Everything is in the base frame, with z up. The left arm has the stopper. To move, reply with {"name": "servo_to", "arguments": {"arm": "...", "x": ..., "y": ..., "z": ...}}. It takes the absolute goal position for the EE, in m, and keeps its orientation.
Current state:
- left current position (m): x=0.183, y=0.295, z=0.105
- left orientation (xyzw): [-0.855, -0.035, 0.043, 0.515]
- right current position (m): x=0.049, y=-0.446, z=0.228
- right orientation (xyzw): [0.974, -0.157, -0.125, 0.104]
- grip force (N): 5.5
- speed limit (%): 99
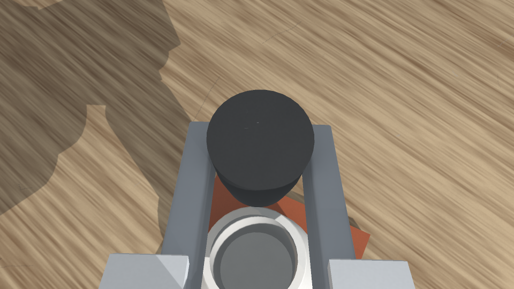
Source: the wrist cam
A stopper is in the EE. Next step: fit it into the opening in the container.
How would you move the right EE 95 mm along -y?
{"name": "servo_to", "arguments": {"arm": "right", "x": 0.049, "y": -0.541, "z": 0.228}}
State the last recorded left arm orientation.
[-0.855, -0.035, 0.043, 0.515]
